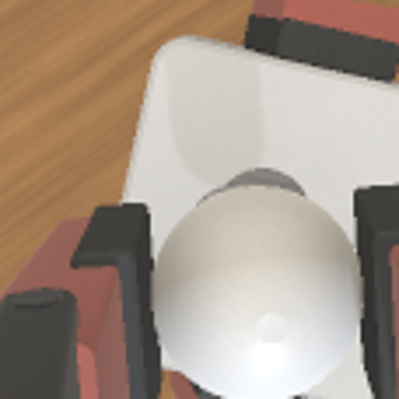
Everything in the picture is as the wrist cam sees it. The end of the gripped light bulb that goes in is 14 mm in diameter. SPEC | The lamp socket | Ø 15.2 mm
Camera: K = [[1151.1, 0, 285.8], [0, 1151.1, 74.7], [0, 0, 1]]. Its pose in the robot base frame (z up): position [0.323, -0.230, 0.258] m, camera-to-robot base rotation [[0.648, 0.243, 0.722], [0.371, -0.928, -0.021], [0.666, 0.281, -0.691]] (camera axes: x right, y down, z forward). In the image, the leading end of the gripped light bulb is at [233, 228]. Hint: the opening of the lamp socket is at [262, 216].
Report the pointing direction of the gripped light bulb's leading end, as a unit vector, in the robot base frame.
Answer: [0.58, 0.04, -0.81]
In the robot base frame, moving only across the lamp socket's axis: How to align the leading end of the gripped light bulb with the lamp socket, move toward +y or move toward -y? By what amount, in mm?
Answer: 2.0 mm +y
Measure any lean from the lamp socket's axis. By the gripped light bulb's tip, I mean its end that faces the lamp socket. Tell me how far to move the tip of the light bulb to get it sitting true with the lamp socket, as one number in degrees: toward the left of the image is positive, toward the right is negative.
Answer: -5°
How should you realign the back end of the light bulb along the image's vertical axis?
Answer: Tilt it up
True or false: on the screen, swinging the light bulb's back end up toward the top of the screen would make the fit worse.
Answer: False
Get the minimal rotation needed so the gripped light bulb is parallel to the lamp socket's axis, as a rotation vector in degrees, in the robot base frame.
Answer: [-2, -6, -2]
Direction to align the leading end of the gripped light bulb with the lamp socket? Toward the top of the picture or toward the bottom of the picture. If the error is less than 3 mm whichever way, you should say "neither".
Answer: neither
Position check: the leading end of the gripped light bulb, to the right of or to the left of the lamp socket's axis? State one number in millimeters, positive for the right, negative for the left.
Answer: -4.7
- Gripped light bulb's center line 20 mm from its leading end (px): [248, 268]
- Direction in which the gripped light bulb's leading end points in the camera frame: [-0.14, -0.13, 0.98]
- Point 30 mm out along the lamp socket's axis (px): [272, 256]
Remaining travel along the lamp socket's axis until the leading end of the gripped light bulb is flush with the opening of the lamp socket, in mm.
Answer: Unclear when looking along the axis: about 4 to 23 mm. A side view would help.
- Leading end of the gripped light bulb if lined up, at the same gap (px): [264, 226]
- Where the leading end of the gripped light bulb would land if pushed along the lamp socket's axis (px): [232, 219]
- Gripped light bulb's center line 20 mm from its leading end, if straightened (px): [235, 256]
